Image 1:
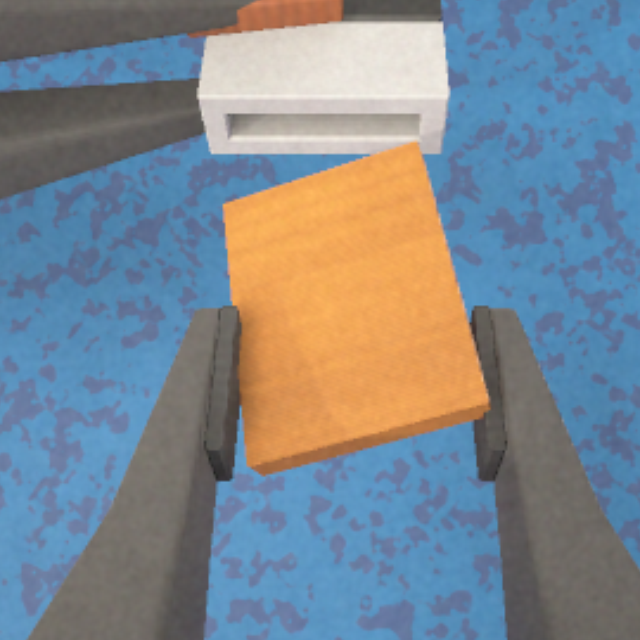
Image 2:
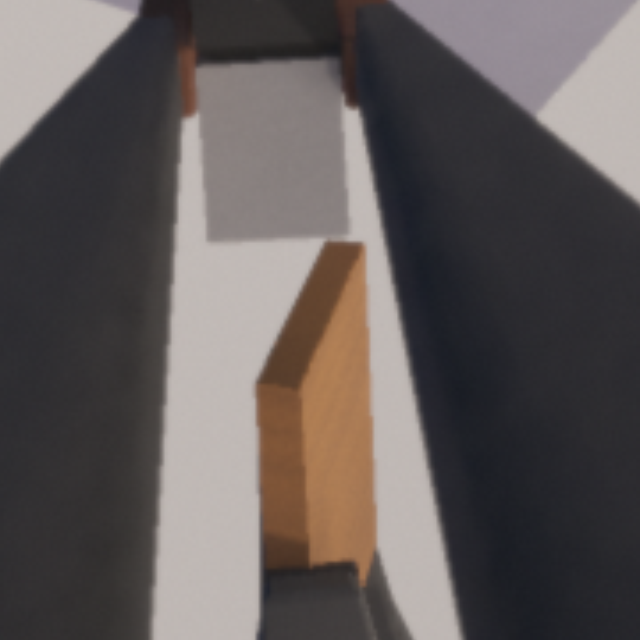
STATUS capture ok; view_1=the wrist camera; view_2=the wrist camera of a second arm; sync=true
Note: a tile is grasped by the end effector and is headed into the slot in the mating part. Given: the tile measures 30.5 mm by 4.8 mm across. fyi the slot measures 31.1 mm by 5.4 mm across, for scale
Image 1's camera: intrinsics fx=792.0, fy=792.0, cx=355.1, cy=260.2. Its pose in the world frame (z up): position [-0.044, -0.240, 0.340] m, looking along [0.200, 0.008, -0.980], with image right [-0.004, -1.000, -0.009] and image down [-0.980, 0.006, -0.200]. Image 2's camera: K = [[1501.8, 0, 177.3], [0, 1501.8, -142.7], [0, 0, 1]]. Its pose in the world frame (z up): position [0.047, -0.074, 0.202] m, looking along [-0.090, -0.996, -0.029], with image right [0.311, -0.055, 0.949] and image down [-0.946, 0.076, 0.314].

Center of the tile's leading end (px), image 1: [323, 181]
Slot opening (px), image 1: [324, 127]
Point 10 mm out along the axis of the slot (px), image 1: [323, 174]
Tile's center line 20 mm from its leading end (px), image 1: [343, 294]
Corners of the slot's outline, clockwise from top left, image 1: [227, 115], [421, 115], [418, 138], [231, 138]
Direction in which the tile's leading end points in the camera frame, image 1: [-0.16, -0.83, 0.54]
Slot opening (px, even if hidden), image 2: [274, 182]
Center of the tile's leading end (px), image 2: [314, 306]
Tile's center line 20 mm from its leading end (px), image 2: [322, 466]
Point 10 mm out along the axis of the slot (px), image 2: [280, 271]
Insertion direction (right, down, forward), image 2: [-0.07, -0.99, -0.07]
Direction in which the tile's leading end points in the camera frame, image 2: [-0.07, -0.97, -0.23]
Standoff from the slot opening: 14 mm
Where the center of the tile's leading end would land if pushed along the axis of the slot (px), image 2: [306, 180]
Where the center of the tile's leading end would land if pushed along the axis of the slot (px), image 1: [325, 112]
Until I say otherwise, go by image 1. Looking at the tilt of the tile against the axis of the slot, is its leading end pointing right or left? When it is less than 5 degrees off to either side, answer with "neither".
Left
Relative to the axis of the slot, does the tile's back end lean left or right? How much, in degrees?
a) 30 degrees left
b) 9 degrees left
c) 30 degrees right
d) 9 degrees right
d
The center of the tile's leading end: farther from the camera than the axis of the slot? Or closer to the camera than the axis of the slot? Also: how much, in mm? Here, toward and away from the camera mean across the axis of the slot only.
3 mm closer
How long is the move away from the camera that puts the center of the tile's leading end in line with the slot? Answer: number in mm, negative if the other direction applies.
3
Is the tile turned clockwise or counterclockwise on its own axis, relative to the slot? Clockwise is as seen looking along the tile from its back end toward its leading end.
Counterclockwise
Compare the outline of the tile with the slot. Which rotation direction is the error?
Counterclockwise
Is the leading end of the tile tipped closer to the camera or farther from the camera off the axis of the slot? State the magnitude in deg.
0 degrees
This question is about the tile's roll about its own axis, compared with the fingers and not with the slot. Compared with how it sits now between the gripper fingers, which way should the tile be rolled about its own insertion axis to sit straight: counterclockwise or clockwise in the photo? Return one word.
clockwise
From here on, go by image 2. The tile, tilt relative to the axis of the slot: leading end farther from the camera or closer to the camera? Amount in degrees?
9 degrees closer
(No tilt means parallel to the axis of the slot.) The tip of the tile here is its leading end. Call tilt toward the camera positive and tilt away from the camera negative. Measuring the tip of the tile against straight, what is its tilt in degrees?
+9°
